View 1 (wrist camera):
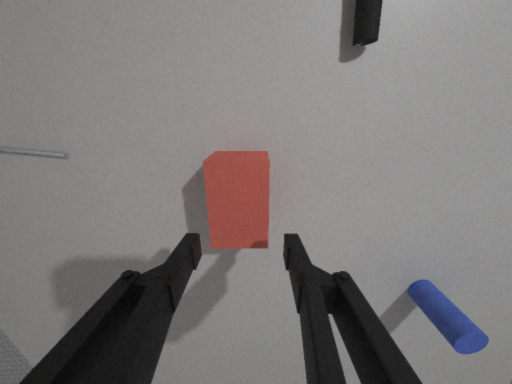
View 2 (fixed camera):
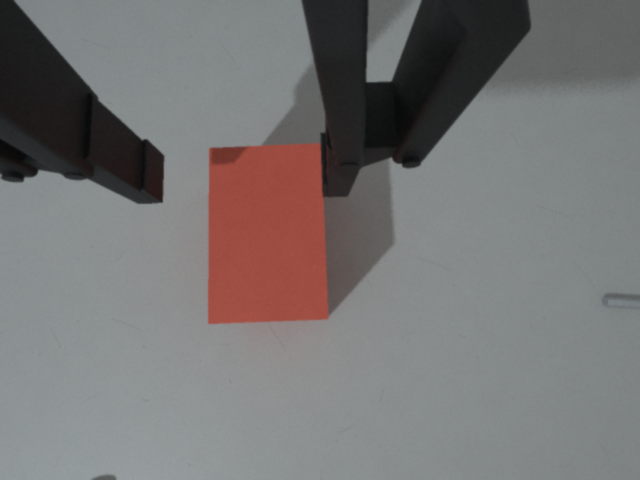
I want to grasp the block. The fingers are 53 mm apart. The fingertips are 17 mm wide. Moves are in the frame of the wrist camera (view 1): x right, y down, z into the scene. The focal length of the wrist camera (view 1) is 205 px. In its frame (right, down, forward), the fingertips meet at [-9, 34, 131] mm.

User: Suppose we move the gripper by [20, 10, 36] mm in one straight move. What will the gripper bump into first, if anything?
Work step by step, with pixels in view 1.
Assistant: Path of the gripper's tip: [242, 244] to [269, 245]
Height above the table: 69 mm to 38 mm
After 35 mm, a finger hits the block at [232, 248].
Answer: The block
